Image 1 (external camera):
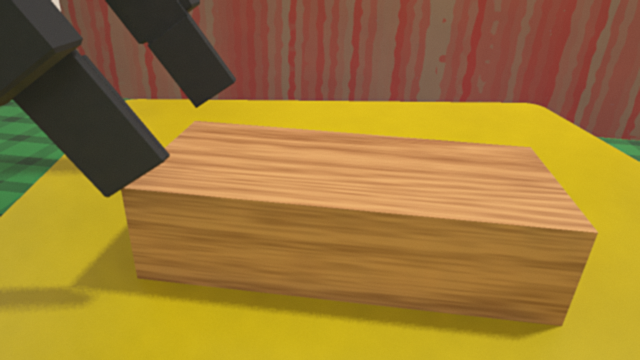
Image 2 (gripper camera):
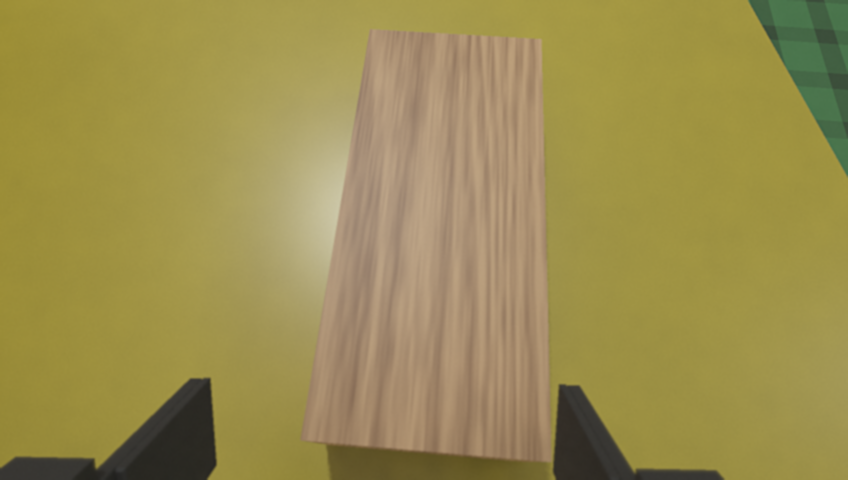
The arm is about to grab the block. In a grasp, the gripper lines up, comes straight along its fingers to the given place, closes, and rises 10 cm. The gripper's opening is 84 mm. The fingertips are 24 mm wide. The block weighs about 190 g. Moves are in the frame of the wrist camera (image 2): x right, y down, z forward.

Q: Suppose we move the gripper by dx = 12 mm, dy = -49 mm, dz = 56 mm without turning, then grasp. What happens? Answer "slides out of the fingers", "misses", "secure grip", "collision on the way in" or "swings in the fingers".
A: secure grip

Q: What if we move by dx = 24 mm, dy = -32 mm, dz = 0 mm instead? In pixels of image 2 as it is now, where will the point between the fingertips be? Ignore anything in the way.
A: (481, 294)
